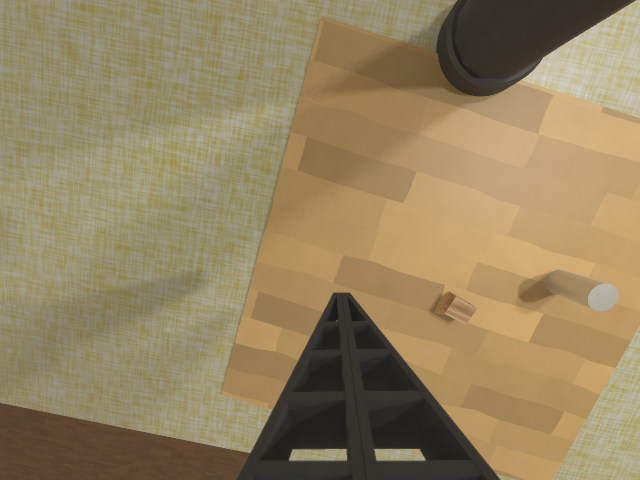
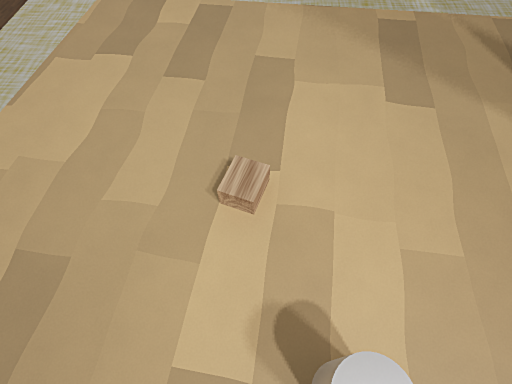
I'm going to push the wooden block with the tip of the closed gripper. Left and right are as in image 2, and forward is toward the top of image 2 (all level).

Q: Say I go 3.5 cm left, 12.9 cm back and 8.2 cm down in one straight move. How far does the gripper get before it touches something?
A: All the way
